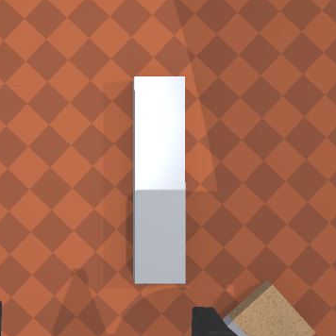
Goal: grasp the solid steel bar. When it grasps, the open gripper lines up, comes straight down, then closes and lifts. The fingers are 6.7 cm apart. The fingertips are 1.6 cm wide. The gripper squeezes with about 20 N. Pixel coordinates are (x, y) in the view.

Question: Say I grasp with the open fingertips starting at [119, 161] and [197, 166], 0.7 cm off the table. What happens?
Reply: It's held firmly, and lifts cleanly.
